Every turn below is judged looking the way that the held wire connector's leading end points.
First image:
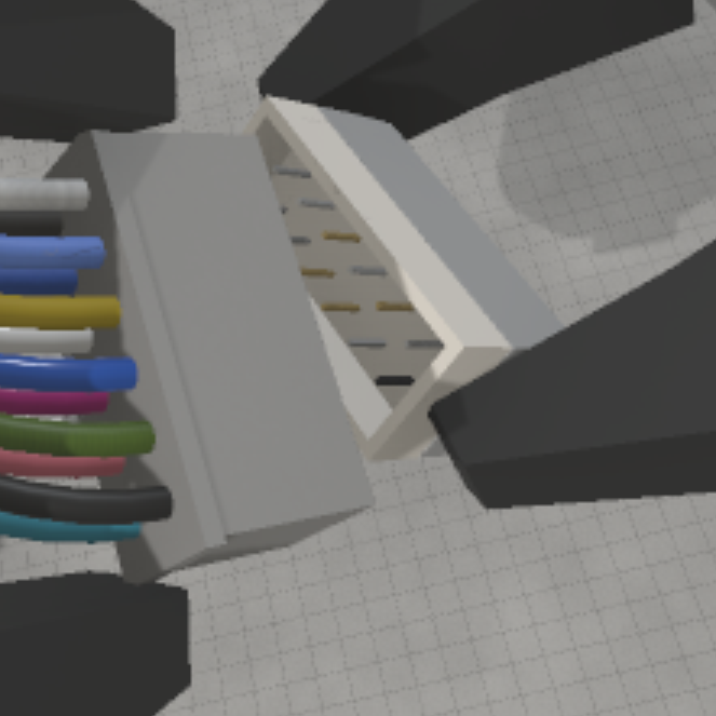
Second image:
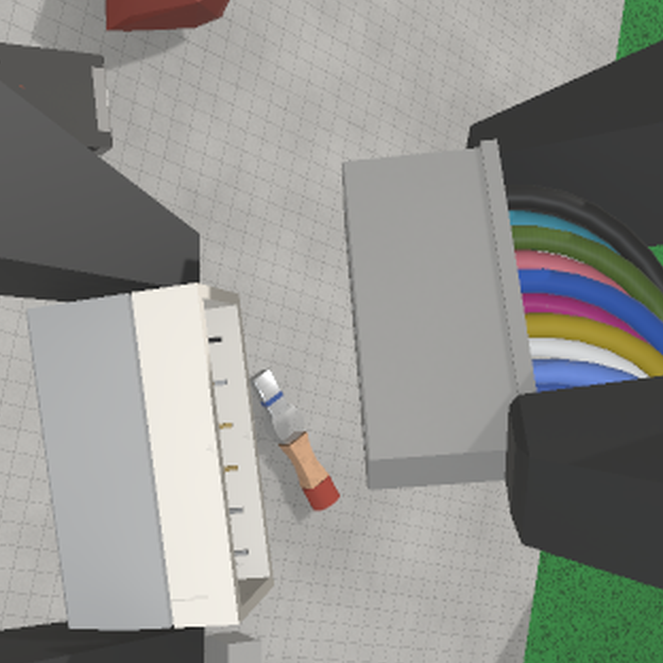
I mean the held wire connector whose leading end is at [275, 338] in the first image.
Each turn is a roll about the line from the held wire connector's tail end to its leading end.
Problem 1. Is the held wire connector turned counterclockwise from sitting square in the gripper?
yes
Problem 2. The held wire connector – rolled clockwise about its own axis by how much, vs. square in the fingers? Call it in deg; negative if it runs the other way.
-21
